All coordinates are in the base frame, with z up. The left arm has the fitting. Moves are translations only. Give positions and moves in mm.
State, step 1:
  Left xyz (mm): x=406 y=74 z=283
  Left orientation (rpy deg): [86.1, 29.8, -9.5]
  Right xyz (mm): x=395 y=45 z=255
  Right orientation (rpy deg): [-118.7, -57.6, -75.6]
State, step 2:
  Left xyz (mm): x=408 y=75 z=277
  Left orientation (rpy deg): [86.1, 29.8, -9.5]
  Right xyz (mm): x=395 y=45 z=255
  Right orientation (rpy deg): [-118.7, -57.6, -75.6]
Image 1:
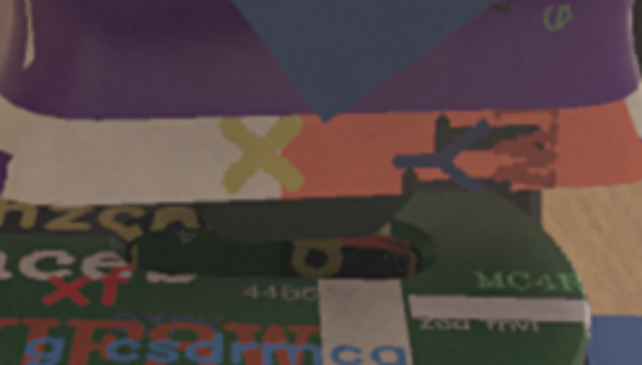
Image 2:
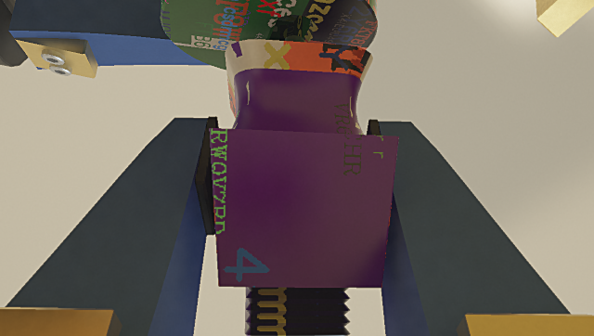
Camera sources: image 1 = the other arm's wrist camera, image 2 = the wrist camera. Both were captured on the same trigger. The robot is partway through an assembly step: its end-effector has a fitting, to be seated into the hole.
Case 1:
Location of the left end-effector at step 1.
x=406 y=74 z=283
